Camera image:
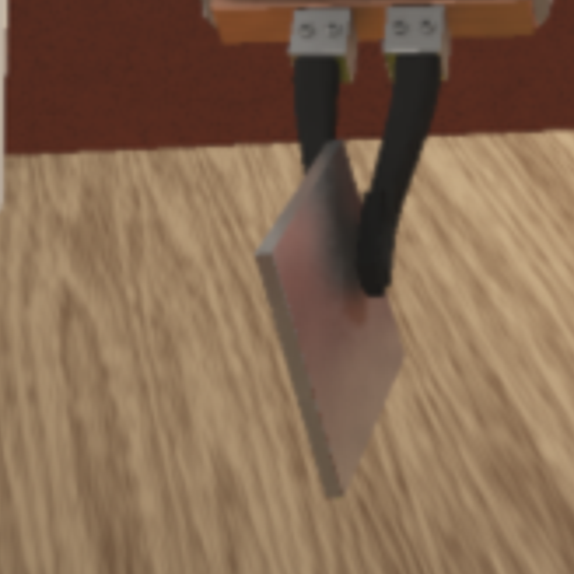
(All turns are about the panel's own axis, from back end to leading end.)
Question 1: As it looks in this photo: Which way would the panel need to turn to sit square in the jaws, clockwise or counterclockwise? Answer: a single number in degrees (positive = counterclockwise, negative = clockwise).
-11
